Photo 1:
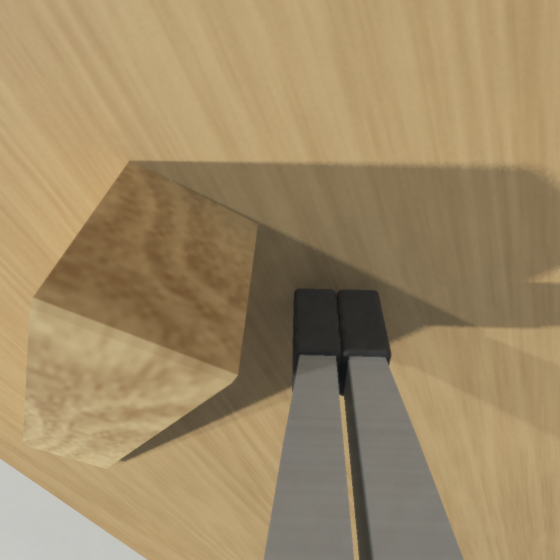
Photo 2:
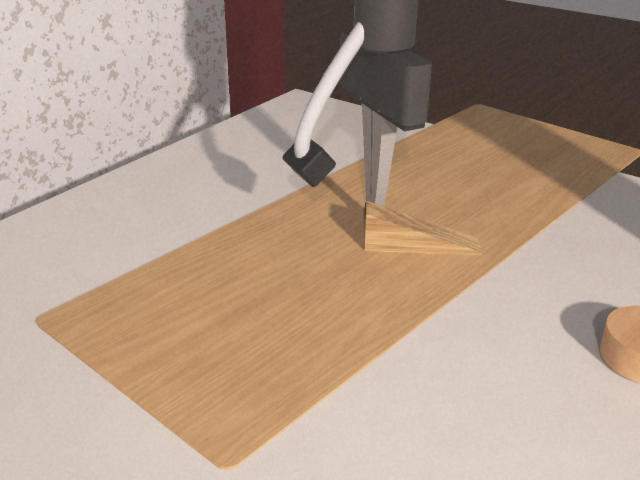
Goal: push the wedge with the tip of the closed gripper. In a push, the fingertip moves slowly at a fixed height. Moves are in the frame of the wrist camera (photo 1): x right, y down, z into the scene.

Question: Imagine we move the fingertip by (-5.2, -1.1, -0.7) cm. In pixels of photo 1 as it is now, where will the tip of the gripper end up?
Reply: (91, 262)

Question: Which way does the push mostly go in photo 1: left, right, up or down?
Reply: left

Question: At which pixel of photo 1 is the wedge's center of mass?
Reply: (117, 359)

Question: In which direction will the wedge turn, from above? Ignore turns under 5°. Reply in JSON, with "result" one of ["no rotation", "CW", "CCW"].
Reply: {"result": "CCW"}

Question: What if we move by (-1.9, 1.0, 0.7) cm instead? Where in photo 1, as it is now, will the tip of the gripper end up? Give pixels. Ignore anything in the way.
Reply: (251, 349)

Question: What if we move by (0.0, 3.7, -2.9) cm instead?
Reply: (355, 554)
